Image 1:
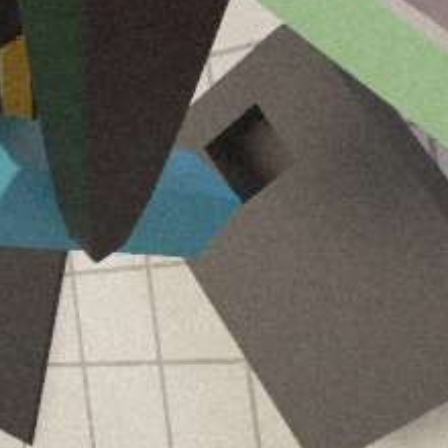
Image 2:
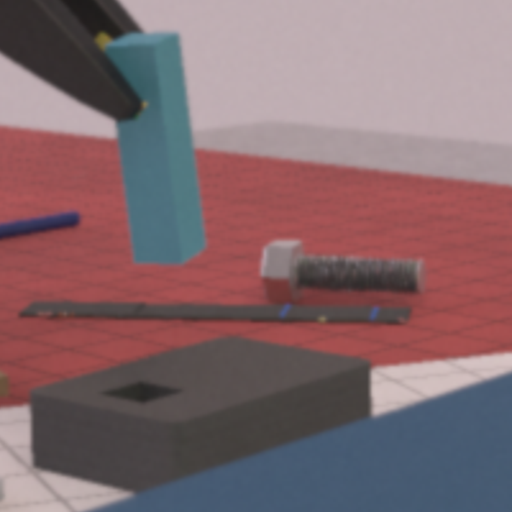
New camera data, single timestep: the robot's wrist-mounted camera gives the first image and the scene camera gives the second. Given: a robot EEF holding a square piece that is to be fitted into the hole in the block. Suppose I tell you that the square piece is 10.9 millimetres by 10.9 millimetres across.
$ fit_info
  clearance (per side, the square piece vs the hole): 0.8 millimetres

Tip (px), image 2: [170, 256]
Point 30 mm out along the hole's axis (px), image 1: [154, 155]
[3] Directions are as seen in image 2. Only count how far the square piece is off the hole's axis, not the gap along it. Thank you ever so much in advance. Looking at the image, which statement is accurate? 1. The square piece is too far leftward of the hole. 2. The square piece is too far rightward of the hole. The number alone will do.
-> 2
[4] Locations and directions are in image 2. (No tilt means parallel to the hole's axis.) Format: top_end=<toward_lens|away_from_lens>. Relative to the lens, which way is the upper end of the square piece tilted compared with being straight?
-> top_end=toward_lens
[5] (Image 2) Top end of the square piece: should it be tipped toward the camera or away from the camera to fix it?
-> away
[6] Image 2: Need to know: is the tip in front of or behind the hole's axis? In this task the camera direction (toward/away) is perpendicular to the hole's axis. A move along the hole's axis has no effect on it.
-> Behind
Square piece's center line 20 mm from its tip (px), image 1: [109, 193]
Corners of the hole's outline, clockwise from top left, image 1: [203, 147], [255, 102], [297, 161], [241, 205]
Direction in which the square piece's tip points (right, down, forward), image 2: [0.13, 0.97, 0.21]
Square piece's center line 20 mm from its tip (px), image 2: [158, 159]
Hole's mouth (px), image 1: [248, 154]
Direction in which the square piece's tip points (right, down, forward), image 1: [0.68, 0.08, 0.73]
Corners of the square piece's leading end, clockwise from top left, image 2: [134, 263], [158, 247], [206, 248], [182, 265]
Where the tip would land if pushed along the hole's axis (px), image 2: [173, 383]
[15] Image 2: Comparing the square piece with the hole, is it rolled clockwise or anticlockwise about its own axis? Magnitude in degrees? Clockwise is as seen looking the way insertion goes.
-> 15 degrees anticlockwise
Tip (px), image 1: [196, 205]
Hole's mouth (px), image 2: [141, 392]
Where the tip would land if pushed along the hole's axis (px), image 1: [274, 198]
